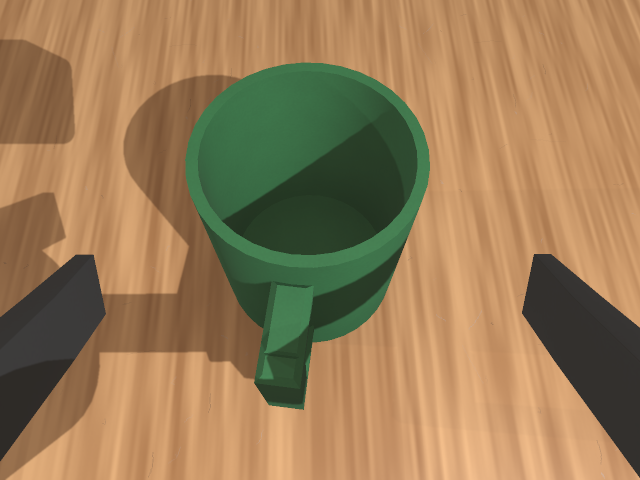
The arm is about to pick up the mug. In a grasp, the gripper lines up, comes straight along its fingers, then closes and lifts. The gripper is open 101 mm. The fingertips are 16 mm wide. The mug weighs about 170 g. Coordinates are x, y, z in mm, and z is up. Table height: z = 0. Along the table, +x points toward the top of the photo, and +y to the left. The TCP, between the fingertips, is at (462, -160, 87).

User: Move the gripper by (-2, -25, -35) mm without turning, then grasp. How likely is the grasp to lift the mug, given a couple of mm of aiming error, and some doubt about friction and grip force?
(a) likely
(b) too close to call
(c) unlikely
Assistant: a

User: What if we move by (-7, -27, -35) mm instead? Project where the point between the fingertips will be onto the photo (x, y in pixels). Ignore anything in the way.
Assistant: (408, 348)

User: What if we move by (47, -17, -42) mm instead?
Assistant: (363, 200)

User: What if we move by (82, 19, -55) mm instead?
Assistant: (269, 140)

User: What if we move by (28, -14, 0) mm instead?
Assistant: (368, 184)
